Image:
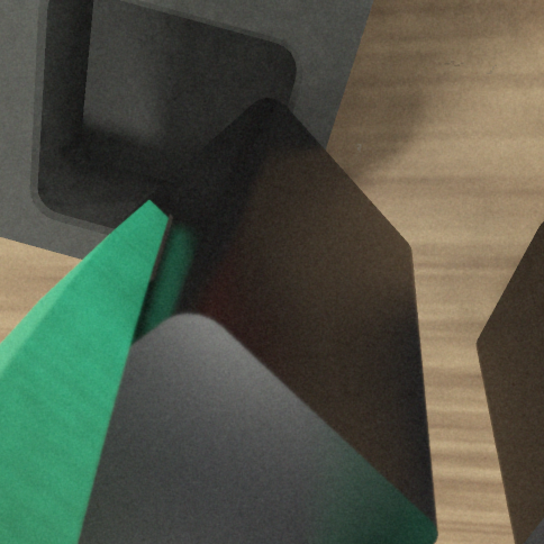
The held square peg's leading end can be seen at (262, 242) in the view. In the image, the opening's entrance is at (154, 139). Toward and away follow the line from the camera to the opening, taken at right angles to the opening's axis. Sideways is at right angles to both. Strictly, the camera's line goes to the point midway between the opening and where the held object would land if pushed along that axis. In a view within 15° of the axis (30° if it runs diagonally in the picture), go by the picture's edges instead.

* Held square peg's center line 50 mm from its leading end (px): (207, 463)
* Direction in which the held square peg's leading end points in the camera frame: [0.16, -0.57, 0.81]
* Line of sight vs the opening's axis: 27°
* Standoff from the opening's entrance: 1.1 mm
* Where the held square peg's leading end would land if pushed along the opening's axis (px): (263, 238)
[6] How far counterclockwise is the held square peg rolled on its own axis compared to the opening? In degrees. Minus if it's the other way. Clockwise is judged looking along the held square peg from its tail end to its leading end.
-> -33
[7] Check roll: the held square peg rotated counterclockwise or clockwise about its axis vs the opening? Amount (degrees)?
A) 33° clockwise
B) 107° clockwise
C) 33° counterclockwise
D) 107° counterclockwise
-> A
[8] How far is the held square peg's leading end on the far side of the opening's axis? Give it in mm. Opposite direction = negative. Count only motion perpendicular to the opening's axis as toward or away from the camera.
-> 8.9
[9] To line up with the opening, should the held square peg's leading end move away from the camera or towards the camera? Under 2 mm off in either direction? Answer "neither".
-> Towards
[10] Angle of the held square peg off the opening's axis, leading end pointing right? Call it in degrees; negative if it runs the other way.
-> 0
